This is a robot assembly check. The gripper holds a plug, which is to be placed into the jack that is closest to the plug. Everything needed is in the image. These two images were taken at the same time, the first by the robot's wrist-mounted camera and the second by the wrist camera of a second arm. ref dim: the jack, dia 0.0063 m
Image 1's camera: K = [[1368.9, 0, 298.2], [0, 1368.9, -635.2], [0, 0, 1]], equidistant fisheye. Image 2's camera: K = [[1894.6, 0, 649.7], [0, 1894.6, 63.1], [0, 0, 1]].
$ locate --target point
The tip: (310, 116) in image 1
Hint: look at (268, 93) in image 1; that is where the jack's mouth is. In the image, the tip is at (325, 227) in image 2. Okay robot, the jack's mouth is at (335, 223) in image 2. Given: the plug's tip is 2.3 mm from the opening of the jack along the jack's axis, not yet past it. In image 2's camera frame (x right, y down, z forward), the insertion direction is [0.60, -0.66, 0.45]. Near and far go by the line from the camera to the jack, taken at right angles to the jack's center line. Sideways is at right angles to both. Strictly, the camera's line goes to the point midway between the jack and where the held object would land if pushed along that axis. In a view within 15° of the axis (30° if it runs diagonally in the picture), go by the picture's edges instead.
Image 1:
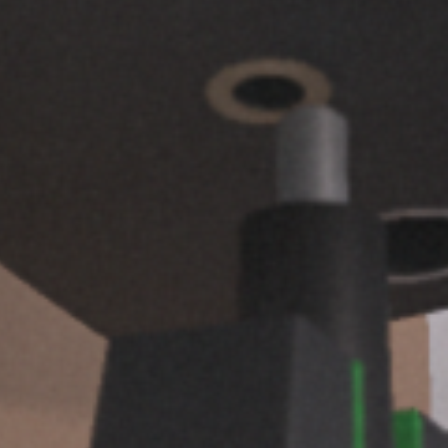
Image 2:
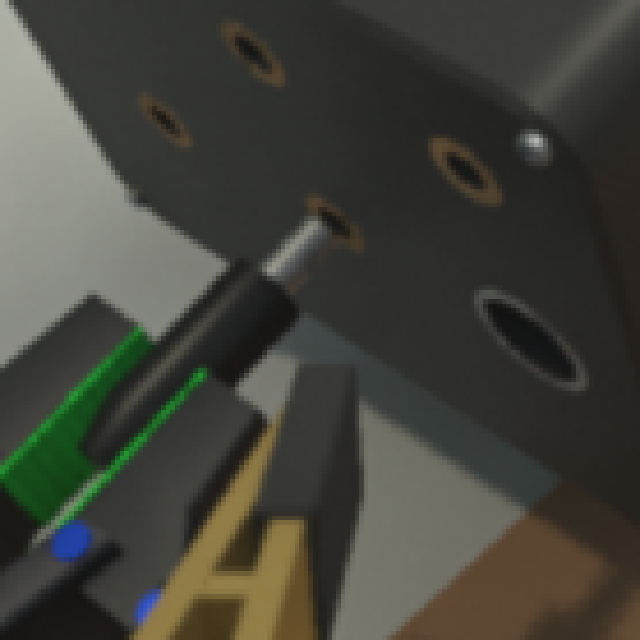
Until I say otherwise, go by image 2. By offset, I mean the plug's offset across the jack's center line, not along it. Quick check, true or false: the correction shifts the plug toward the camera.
False

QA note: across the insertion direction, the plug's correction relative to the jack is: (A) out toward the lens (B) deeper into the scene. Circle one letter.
B

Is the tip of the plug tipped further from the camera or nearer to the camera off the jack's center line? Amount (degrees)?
nearer, 2 deg

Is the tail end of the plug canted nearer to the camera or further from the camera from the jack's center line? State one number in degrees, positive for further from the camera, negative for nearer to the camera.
2
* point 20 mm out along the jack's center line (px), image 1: (273, 305)
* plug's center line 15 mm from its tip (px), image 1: (311, 275)
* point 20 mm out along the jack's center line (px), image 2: (230, 332)
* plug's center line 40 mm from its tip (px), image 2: (105, 460)
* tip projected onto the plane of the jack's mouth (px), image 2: (337, 215)
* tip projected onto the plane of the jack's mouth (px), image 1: (309, 93)

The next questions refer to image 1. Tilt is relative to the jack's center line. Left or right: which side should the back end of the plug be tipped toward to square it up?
Right
